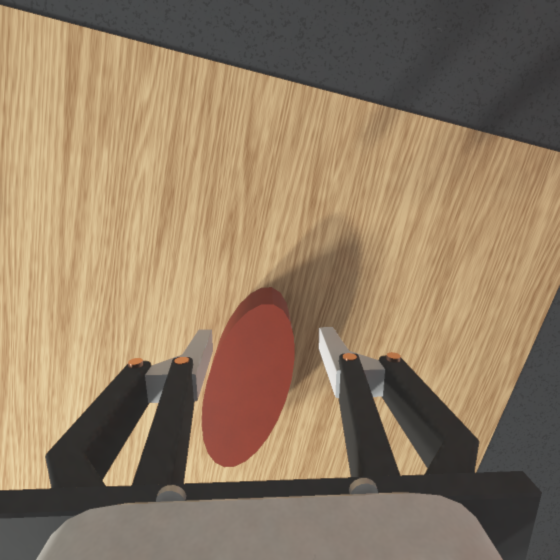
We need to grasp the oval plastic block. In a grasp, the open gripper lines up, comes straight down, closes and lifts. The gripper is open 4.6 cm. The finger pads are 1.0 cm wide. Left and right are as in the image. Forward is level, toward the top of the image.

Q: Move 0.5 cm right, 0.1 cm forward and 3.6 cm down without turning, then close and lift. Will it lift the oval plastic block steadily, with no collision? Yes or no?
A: No

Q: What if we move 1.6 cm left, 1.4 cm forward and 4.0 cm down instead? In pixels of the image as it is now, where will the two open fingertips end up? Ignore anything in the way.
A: (192, 283) and (279, 282)

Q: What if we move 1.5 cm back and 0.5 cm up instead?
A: (212, 378) and (320, 375)
